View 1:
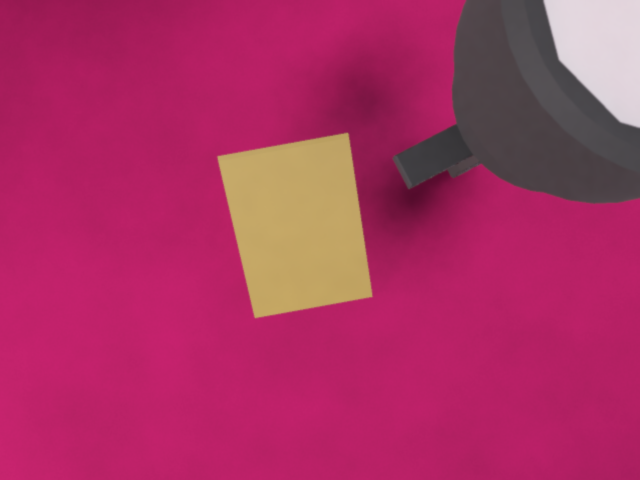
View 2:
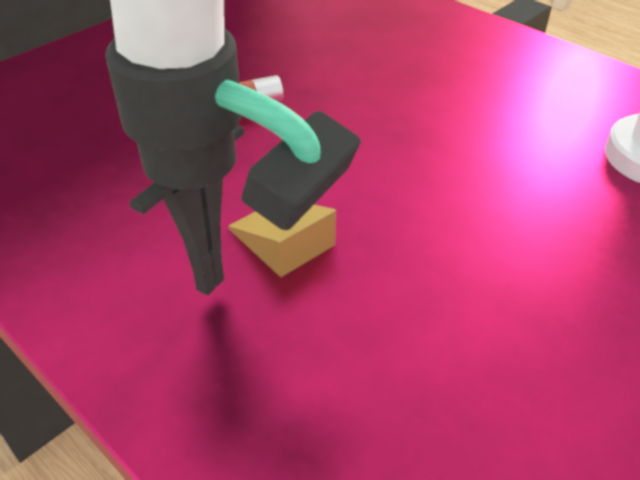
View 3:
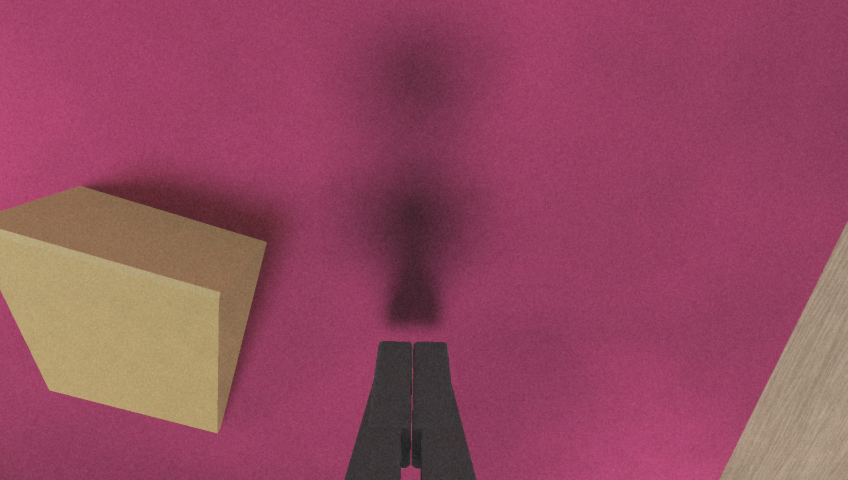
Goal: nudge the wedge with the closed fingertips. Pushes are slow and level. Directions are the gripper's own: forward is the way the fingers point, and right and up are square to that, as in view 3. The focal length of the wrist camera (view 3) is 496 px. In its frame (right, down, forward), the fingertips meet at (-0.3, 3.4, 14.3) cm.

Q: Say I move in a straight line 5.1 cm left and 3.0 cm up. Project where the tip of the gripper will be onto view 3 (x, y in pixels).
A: (222, 258)

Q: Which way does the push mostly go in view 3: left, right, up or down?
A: left

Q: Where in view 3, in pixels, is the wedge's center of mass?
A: (139, 307)

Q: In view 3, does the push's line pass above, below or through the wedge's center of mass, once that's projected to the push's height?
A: Above it

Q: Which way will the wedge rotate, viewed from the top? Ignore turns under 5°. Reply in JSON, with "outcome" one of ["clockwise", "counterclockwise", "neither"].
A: {"outcome": "counterclockwise"}
